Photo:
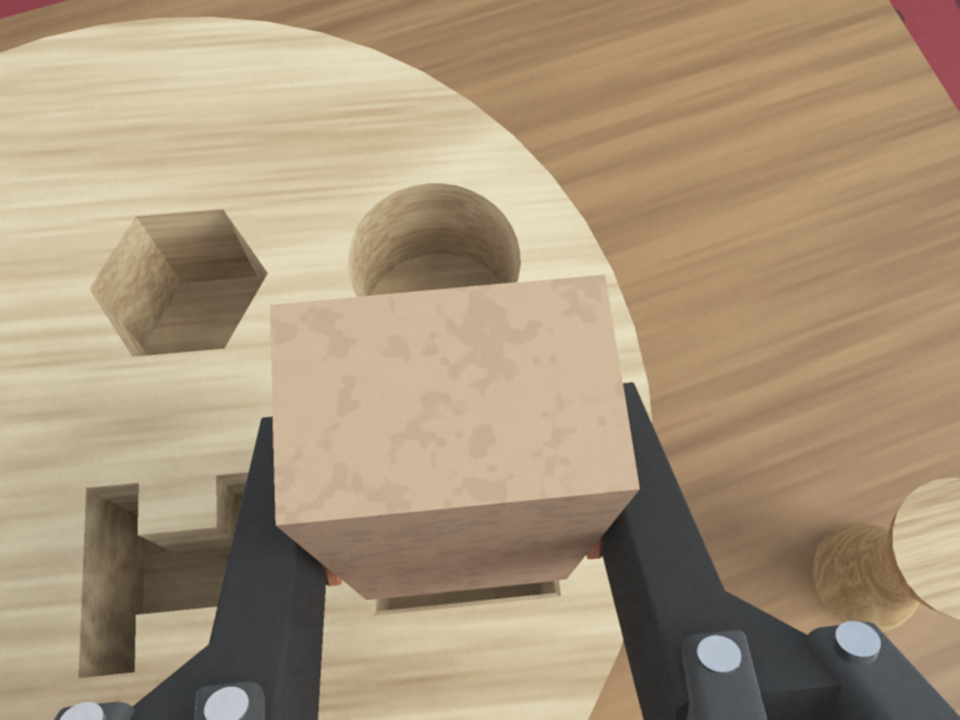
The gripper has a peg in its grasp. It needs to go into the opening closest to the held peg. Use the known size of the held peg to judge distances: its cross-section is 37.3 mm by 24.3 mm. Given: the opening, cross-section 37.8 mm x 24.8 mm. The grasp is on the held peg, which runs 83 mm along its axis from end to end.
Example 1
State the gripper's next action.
It's lined up and straight, so guide it straight in.
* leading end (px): (460, 524)
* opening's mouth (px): (460, 542)
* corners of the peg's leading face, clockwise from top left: (358, 471), (550, 452), (566, 579), (366, 600)
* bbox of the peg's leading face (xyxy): [358, 452, 566, 600]
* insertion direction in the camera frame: [-0.01, 0.34, 0.94]
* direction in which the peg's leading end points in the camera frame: [0.00, 0.33, 0.94]
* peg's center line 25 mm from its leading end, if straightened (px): (459, 498)
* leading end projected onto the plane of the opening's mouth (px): (461, 542)
